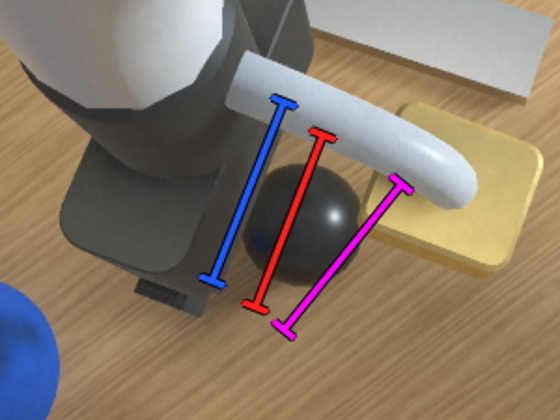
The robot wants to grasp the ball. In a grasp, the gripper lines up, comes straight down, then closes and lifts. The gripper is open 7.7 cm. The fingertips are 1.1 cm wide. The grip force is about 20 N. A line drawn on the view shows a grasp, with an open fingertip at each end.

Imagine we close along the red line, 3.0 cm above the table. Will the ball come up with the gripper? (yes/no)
yes
